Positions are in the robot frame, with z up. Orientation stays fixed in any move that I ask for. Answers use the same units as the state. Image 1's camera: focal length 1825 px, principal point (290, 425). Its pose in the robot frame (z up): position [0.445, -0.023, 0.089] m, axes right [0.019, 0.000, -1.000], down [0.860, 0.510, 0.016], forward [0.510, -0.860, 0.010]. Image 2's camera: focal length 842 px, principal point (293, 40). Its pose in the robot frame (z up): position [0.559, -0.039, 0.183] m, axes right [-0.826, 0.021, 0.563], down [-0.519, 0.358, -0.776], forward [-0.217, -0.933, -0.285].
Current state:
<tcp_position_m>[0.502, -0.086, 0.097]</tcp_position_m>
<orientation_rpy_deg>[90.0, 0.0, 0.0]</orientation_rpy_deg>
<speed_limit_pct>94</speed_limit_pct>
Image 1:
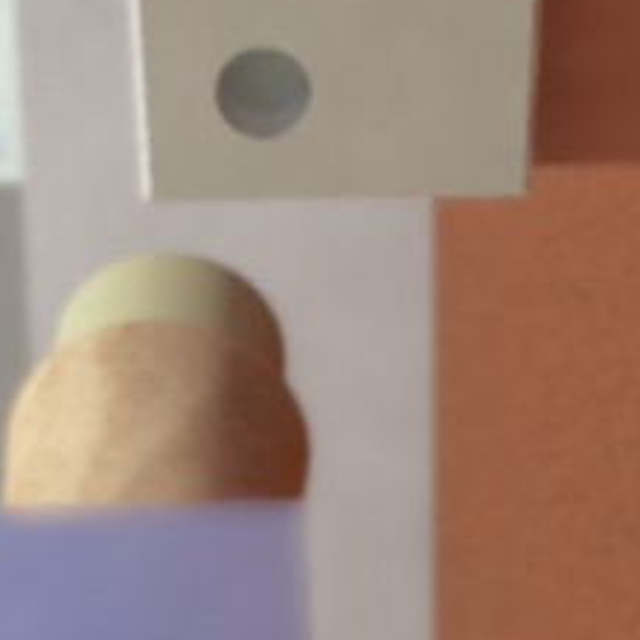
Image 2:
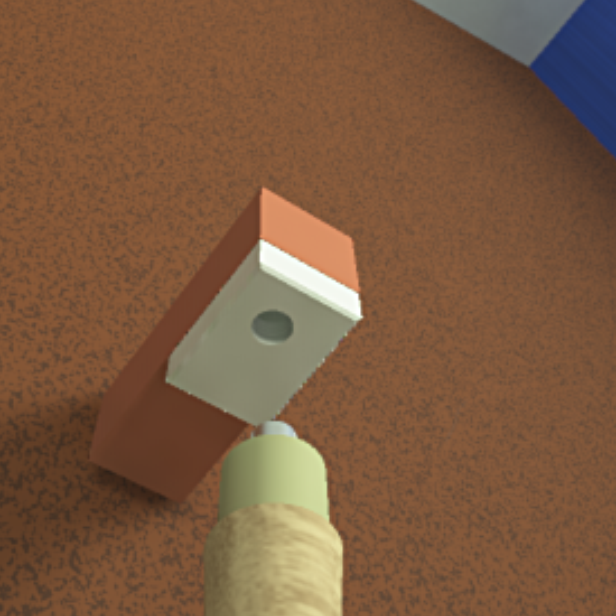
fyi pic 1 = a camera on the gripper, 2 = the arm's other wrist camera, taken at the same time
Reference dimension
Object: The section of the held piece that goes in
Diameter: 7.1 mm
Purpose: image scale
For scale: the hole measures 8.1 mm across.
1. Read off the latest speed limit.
94%
